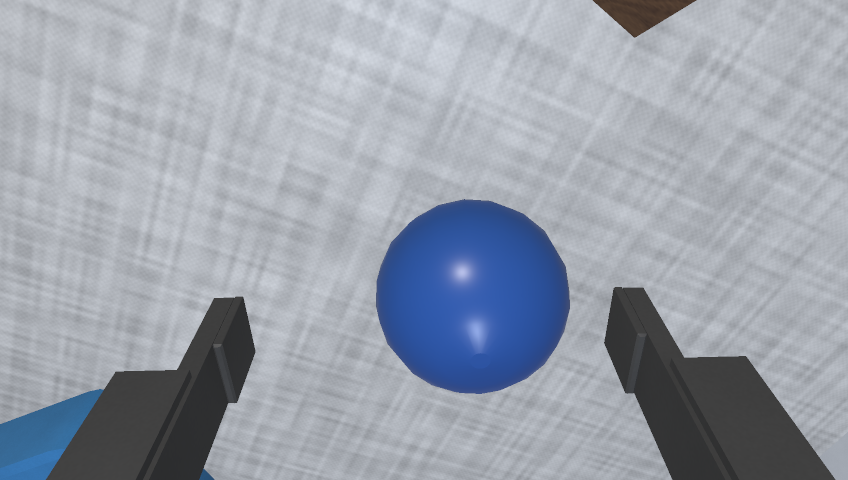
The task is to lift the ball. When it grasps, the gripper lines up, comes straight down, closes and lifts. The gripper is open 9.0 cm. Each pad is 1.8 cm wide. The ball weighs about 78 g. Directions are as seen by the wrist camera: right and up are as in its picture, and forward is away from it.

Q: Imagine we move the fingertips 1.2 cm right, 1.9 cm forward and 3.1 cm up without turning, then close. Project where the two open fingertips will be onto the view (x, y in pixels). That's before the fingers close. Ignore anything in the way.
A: (313, 206) and (630, 198)

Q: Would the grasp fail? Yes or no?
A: Yes
